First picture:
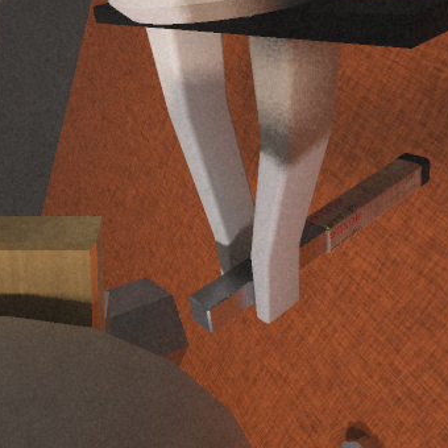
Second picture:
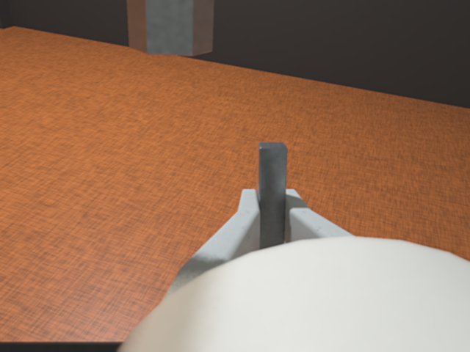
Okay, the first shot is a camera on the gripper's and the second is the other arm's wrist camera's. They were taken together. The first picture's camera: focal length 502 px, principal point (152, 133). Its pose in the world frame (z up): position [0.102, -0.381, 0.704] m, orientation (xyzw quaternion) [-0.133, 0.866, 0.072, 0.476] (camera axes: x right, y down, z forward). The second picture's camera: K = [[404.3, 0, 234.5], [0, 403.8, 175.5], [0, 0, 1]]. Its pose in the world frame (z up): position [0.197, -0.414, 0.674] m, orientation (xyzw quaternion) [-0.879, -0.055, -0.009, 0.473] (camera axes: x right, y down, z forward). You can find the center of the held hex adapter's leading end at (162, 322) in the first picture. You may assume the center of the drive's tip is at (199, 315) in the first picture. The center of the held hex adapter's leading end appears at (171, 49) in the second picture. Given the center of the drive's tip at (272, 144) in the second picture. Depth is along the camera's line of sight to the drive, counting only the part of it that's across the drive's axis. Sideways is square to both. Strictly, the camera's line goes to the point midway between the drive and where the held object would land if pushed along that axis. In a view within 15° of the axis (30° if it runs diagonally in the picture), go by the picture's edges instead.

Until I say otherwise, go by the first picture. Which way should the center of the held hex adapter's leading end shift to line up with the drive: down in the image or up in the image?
Down

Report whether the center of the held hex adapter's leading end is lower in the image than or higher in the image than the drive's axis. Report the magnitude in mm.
3 mm higher

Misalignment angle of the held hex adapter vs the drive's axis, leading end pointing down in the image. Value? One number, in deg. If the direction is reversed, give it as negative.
+10

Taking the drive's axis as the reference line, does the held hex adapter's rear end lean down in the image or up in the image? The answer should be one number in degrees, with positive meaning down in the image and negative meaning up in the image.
-10

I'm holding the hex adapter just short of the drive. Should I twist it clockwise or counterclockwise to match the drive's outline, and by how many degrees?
Counterclockwise, 24 degrees.

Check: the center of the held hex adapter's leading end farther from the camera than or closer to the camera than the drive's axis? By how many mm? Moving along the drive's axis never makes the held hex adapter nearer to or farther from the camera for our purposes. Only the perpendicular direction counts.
45 mm closer

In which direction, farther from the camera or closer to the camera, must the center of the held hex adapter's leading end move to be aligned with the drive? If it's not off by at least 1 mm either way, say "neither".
Farther
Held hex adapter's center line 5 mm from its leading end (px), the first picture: (142, 330)
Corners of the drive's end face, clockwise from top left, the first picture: (189, 298), (206, 311), (209, 332), (192, 319)
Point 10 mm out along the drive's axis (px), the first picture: (174, 332)
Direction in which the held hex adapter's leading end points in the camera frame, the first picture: [0.85, -0.14, 0.51]
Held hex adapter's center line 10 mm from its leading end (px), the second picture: (170, 5)
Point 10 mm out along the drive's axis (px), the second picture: (272, 115)
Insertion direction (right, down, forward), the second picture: [0.00, 0.97, 0.25]
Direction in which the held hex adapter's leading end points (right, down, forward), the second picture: [-0.06, 0.90, 0.43]
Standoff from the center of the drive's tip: 29 mm
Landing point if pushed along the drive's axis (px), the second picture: (175, 167)
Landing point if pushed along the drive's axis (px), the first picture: (258, 259)

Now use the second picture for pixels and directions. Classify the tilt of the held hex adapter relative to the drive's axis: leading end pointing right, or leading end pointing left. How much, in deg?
3° left

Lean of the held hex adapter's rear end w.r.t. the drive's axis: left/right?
Right
